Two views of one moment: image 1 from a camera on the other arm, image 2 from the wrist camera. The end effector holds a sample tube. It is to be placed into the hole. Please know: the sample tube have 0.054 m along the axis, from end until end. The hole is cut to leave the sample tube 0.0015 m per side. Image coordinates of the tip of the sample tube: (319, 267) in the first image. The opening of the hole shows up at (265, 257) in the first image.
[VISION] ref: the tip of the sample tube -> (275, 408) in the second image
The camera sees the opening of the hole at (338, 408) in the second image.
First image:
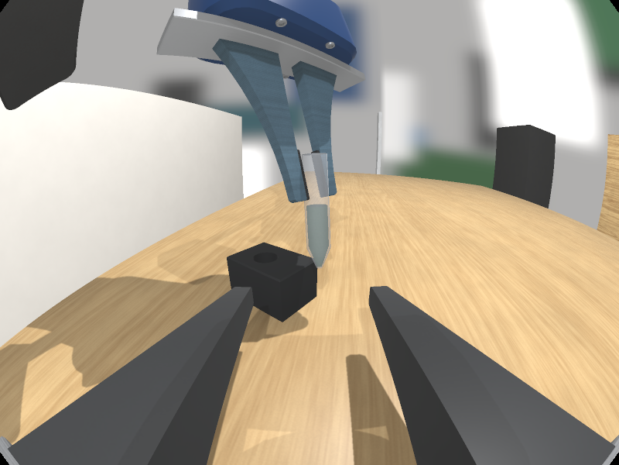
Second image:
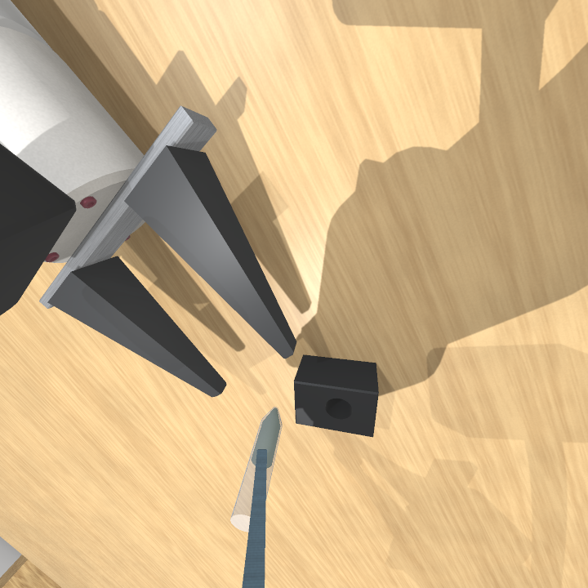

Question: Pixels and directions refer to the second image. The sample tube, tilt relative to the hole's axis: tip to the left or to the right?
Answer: Left
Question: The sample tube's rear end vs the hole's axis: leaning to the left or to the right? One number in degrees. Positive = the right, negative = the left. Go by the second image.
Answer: 5.5
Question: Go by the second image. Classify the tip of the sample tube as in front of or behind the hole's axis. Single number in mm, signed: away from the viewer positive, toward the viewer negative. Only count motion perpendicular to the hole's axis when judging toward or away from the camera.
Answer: 10.6
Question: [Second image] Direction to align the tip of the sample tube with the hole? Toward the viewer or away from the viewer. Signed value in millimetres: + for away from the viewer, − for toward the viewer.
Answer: -10.6
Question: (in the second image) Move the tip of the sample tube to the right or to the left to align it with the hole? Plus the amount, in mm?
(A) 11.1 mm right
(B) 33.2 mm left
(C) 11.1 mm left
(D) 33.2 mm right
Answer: D
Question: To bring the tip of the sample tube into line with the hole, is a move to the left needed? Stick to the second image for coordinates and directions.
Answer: No
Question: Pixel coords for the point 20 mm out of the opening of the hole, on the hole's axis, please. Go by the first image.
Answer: (263, 223)
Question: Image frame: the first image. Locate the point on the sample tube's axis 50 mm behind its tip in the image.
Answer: (314, 163)
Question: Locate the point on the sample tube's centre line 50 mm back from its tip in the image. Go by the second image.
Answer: (248, 510)
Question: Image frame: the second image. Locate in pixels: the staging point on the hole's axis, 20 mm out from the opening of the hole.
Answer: (335, 441)
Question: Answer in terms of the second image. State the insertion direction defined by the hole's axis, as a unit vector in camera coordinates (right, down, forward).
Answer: [0.24, -0.38, 0.89]
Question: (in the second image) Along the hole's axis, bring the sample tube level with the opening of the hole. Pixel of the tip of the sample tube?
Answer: (277, 404)
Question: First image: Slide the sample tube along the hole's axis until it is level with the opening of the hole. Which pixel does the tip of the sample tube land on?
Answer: (319, 272)
